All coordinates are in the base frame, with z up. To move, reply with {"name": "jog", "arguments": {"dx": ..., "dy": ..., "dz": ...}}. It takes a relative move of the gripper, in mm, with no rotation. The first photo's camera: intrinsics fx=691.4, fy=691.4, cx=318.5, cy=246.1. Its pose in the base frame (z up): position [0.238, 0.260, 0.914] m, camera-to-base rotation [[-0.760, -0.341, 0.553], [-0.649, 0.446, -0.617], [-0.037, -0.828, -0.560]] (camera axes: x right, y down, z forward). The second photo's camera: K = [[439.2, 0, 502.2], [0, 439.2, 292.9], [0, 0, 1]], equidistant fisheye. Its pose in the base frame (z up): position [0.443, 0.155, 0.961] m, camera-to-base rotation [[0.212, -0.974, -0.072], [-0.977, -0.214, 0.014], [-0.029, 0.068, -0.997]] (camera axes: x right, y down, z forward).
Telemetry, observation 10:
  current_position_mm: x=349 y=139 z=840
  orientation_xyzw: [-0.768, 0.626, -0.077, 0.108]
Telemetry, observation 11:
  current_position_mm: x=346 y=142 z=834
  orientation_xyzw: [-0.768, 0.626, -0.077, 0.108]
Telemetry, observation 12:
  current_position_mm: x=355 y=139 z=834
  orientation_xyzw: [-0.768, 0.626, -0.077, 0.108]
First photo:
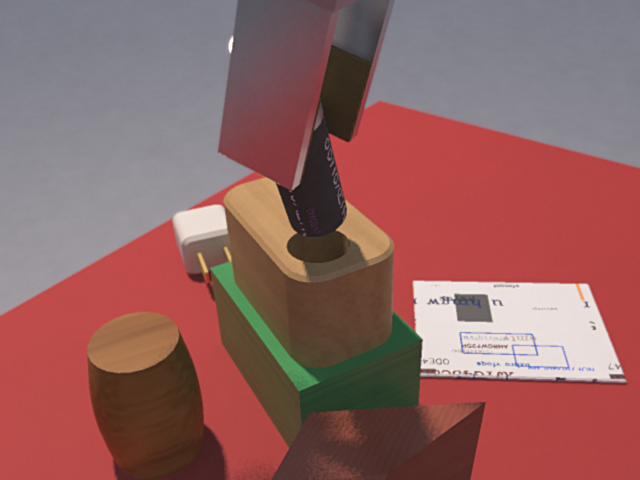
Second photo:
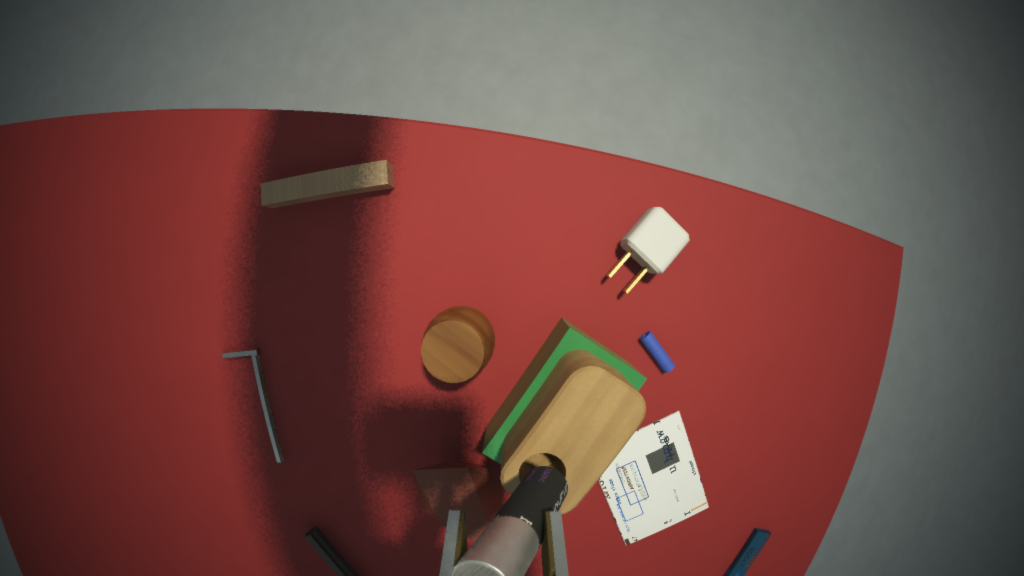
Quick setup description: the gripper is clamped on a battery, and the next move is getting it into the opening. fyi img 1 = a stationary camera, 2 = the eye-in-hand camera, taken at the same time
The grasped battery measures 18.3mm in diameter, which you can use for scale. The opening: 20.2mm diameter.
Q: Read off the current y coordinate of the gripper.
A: 139
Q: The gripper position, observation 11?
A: x=346 y=142 z=834
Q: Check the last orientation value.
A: [-0.768, 0.626, -0.077, 0.108]
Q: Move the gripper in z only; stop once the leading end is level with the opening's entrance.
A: {"name": "jog", "arguments": {"dx": 0, "dy": 0, "dz": -11}}
